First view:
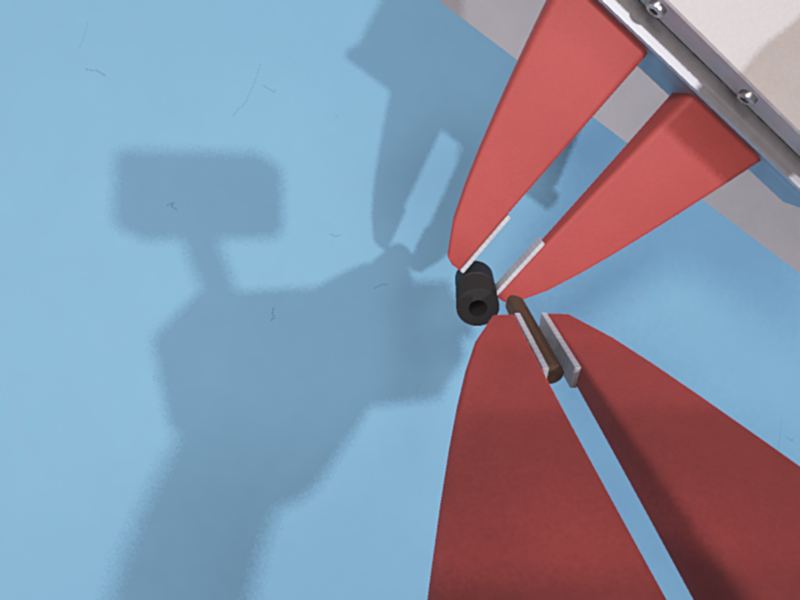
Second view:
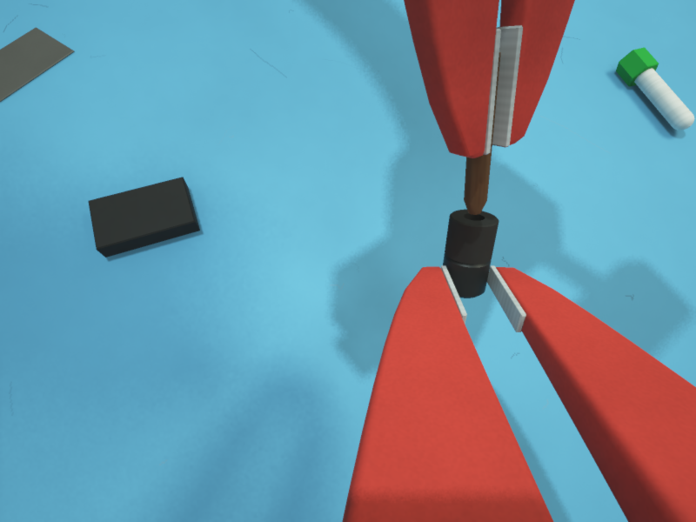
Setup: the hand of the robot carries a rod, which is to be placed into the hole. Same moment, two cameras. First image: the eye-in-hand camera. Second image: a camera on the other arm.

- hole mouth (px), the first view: (477, 308)
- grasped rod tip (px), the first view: (512, 299)
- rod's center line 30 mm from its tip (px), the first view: (542, 357)
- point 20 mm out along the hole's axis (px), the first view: (482, 342)
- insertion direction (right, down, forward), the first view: [0.09, -0.46, 0.88]
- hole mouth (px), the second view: (474, 216)
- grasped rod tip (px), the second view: (474, 212)
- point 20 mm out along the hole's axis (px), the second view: (486, 145)
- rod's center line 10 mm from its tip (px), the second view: (477, 174)
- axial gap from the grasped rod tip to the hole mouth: 5 mm
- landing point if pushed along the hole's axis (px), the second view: (471, 231)
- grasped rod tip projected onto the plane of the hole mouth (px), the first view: (509, 291)

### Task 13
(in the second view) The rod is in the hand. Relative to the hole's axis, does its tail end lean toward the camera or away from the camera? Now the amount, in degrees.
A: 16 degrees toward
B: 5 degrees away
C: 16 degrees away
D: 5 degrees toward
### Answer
D

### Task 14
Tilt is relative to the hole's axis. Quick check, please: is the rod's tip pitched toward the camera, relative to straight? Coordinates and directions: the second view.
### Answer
No

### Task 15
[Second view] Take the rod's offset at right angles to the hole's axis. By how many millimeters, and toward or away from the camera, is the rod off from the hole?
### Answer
11 mm toward the camera.

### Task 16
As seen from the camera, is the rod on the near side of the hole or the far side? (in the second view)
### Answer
near

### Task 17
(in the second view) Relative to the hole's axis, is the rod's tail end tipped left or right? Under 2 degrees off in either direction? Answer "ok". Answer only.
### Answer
left

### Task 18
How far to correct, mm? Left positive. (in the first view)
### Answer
11 mm

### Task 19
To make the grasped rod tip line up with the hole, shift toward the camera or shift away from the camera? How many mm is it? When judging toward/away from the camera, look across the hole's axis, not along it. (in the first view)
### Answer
away, 4 mm

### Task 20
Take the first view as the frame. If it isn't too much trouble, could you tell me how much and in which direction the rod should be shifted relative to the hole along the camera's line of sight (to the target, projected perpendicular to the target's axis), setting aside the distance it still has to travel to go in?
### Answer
4 mm away from the camera
